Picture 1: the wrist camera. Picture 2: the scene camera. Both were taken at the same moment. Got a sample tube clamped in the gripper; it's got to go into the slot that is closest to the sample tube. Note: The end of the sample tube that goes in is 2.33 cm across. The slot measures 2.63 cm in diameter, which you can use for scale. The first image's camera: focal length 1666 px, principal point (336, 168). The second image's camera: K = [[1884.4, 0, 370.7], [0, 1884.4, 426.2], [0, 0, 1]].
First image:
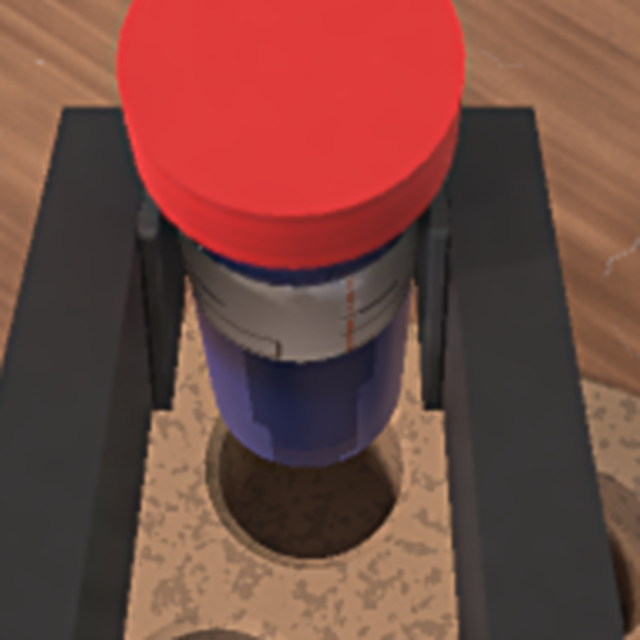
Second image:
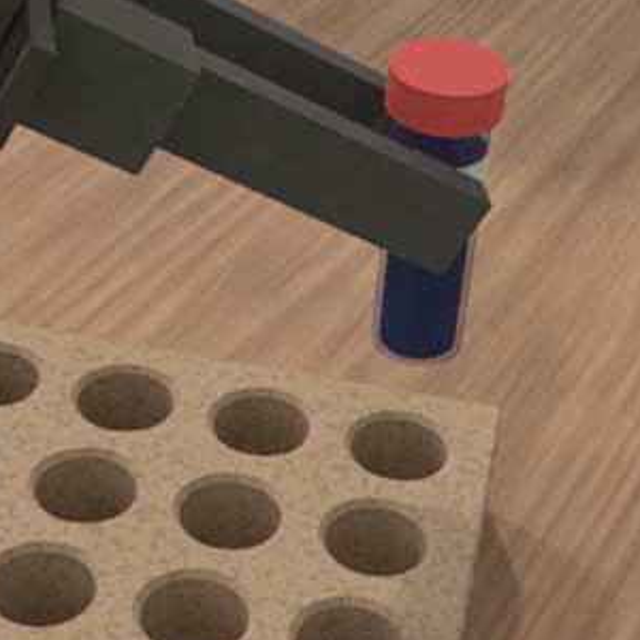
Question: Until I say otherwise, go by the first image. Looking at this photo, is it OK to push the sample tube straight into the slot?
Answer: Yes. It's lined up and straight, so guide it straight in.

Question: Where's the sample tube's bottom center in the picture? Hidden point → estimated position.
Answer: (307, 376)

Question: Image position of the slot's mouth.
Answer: (310, 463)

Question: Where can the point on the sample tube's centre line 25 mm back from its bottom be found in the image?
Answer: (303, 301)

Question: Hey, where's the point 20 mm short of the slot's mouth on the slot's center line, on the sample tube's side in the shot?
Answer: (308, 419)

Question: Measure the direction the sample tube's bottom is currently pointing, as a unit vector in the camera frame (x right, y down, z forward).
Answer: [0.00, 0.44, 0.90]

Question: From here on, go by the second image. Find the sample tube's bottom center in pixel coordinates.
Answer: (416, 341)

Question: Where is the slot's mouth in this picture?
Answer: (399, 444)

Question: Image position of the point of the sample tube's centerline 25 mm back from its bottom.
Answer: (425, 260)

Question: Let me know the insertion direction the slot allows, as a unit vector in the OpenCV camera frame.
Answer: [-0.09, 0.78, 0.62]

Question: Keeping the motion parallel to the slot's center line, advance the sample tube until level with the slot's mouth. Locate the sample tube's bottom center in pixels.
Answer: (403, 444)

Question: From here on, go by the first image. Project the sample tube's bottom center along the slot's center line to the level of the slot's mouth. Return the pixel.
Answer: (311, 456)
